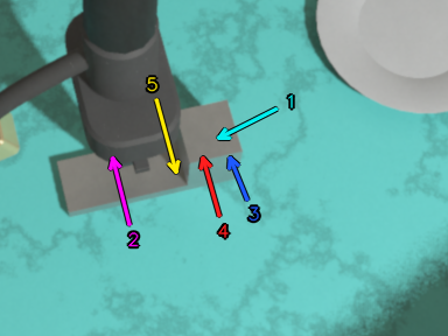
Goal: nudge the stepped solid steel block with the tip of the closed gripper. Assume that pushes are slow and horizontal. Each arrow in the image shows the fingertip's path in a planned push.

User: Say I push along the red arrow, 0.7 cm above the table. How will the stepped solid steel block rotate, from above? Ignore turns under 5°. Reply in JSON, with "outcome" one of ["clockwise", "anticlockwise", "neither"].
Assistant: {"outcome": "anticlockwise"}
